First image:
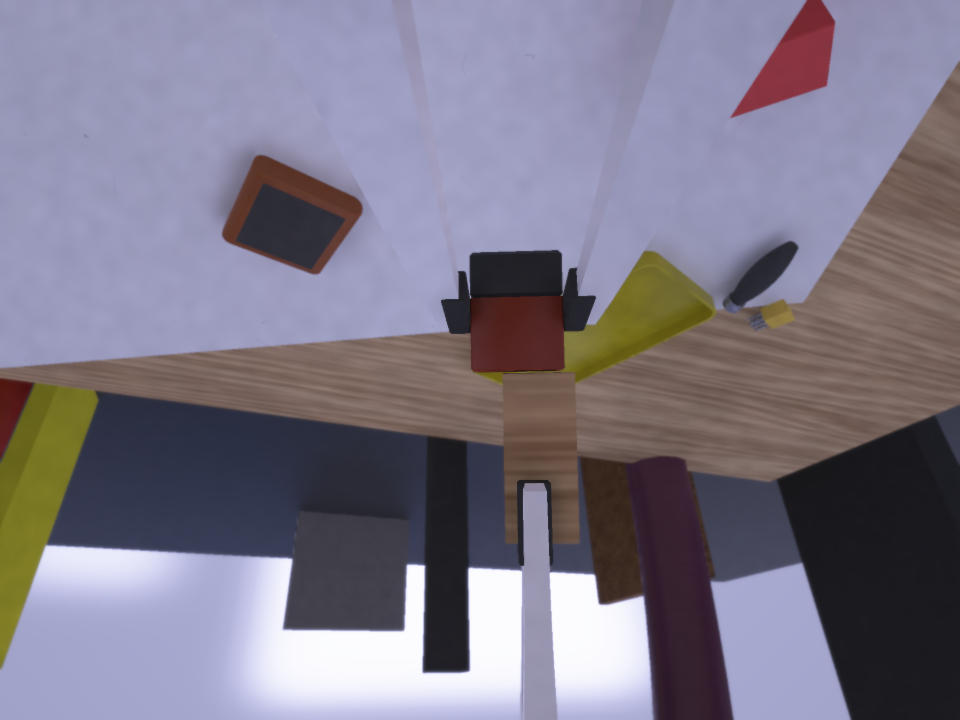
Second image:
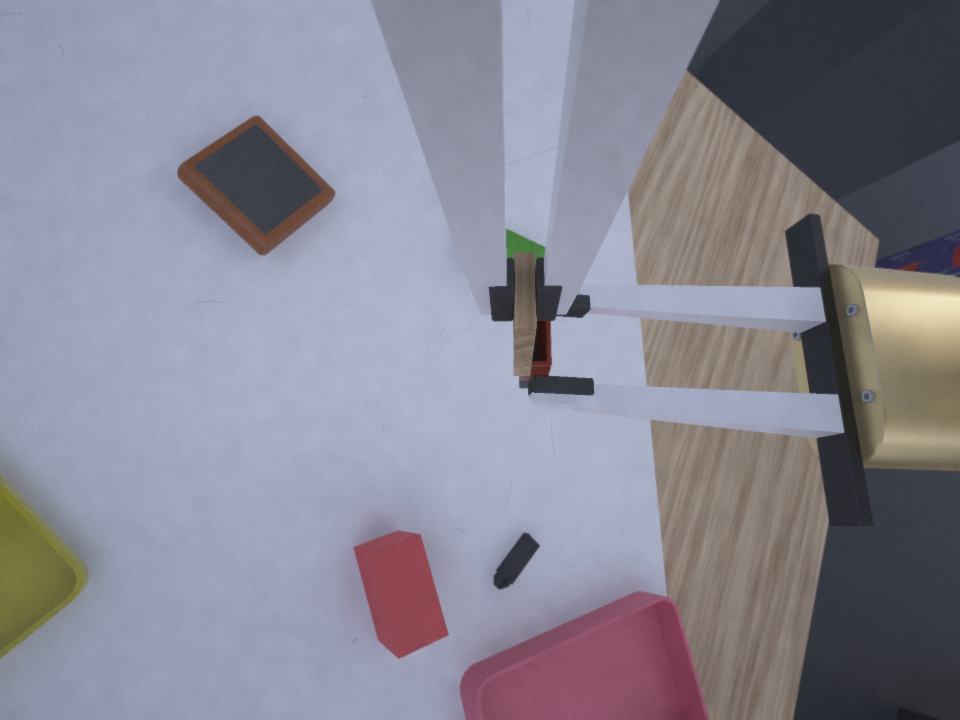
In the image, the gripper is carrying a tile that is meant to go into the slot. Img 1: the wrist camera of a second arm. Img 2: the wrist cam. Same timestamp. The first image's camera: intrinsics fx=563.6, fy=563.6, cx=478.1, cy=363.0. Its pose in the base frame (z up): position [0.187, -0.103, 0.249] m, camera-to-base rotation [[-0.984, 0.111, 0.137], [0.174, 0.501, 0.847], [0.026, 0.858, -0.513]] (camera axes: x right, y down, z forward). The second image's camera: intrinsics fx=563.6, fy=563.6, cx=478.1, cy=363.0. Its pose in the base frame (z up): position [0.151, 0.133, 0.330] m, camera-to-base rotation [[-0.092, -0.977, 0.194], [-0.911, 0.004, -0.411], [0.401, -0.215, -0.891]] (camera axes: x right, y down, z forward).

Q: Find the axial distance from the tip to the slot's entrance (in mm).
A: 0.4 mm
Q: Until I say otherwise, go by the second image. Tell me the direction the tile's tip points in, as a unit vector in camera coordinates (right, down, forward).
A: [0.05, 0.27, 0.96]
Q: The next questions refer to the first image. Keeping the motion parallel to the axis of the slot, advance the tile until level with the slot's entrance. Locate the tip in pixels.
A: (537, 371)
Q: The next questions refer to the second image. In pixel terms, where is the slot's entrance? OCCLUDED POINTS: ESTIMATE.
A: (535, 329)
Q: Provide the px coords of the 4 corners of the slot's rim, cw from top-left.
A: (524, 299), (545, 299), (546, 360), (525, 360)
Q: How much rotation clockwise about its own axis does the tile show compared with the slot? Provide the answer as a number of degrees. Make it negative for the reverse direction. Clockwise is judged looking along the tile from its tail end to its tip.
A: 0
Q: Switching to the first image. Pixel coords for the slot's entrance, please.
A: (517, 371)
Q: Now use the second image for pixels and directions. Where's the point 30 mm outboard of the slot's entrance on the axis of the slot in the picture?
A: (539, 295)
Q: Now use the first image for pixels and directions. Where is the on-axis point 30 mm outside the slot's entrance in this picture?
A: (519, 477)
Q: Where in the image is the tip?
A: (537, 372)
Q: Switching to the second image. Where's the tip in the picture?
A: (521, 346)
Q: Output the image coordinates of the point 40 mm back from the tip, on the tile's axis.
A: (524, 301)
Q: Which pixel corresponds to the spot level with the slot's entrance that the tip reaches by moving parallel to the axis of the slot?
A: (521, 346)
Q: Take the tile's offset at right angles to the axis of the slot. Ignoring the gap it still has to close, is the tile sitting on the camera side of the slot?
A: Yes
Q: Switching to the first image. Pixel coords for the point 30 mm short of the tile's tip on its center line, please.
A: (540, 476)
